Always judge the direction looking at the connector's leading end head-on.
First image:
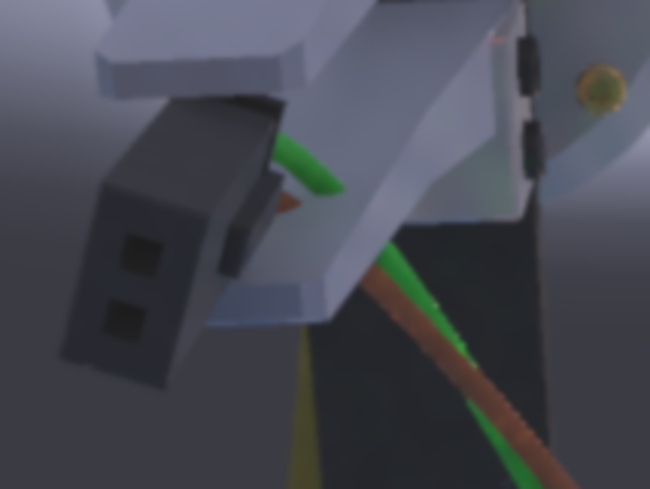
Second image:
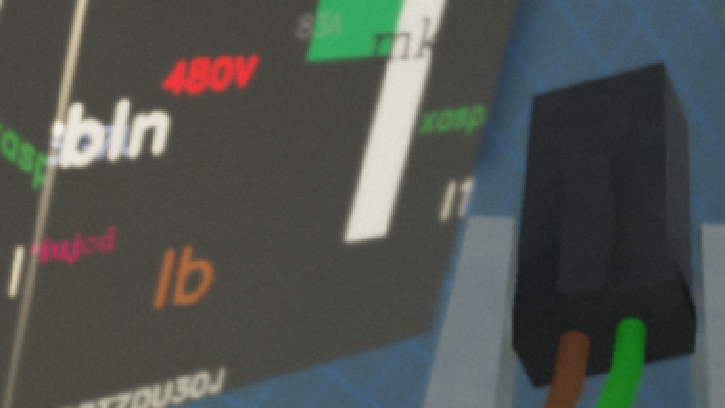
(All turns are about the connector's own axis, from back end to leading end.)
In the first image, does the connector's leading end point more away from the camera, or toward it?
toward
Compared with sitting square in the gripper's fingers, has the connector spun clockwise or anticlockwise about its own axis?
clockwise
